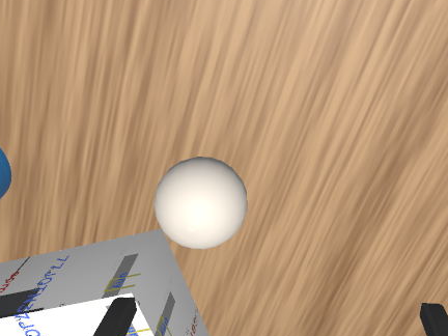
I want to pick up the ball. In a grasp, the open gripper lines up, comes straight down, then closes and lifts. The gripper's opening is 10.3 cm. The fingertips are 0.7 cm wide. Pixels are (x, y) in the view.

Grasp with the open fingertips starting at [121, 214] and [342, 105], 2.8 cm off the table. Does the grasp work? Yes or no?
No
